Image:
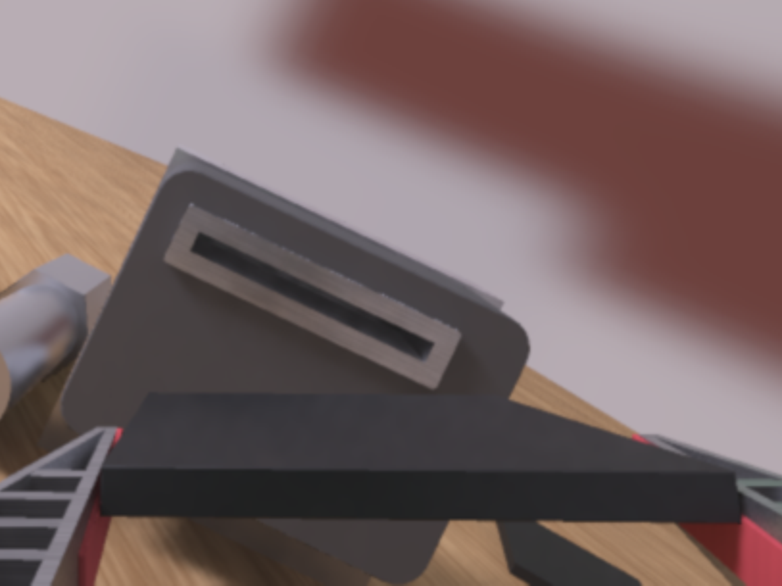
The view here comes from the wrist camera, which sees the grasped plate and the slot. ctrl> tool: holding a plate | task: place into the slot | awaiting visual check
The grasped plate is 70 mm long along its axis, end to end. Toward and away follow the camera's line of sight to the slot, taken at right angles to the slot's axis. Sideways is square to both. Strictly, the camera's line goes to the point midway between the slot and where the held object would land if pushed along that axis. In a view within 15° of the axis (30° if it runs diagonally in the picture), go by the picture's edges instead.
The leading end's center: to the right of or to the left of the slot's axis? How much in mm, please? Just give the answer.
7.7 mm left

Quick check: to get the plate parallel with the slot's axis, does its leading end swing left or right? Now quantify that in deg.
6° right

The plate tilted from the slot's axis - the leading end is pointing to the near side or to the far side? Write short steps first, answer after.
If it were straight, the plate would be seen about 22° from end-on
It's seen about 11° from end-on
Its rear end leans 22 - 11 = 11° to the near side, so its leading end points to the far side
So: far side

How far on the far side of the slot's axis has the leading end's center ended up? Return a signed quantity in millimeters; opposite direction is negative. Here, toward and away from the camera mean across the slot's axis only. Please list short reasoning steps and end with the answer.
Leading end at [322, 407], slot at [311, 296]
Gap along the axis ≈ 53.6 mm
Pushed straight in, it lands at [294, 330]
Its miss has a component of 24.4 px to the far side
Scale that way ≈ 3.83 px/mm
Offset = 24.4 / 3.83 = 6.4 mm
So: 6.4

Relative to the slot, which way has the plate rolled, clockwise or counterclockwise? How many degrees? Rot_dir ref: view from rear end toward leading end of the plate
25° counterclockwise

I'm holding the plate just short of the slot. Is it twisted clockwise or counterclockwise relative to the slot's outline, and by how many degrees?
Counterclockwise, 25 degrees.

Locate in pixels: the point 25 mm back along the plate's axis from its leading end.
[344, 427]

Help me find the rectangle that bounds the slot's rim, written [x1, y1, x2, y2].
[189, 231, 435, 363]

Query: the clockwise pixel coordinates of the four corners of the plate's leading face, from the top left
[148, 392], [496, 395], [498, 423], [148, 420]

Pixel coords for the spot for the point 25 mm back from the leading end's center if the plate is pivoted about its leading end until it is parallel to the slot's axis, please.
[343, 465]
